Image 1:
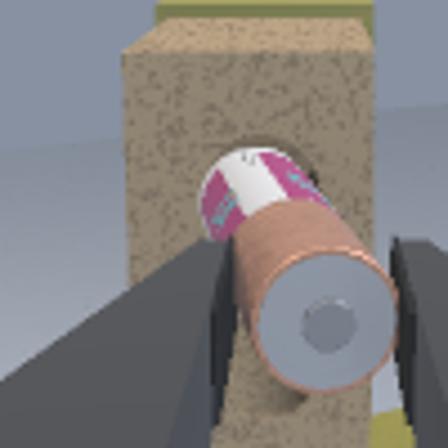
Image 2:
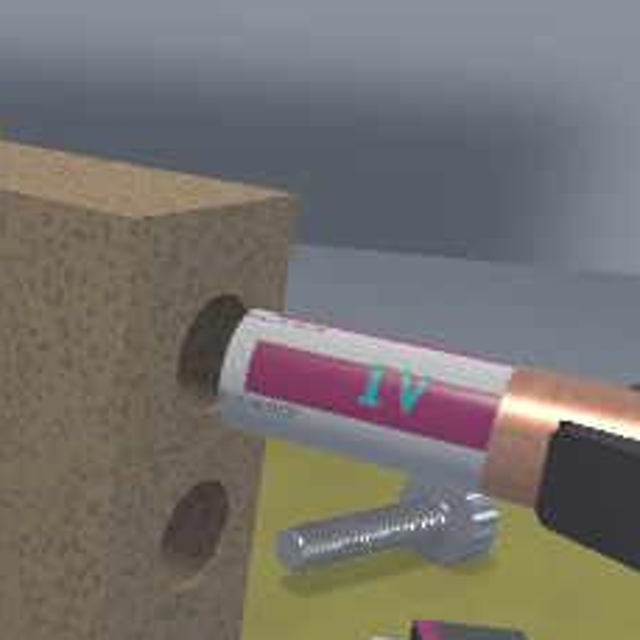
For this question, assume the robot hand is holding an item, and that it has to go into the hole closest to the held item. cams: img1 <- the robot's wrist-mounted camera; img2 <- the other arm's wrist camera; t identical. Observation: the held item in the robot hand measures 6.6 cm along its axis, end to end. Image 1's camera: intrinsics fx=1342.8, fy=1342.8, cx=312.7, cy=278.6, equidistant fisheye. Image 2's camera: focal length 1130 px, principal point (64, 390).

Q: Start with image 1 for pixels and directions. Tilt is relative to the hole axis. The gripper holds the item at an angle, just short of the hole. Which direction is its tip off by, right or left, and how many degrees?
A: Left, 10 degrees
